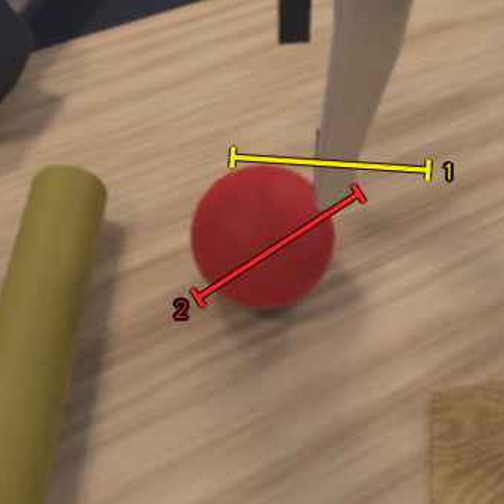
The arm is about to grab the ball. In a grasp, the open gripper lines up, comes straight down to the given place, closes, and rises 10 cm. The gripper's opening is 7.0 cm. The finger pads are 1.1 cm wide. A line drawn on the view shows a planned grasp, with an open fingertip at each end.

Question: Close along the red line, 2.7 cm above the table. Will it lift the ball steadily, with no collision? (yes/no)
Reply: yes
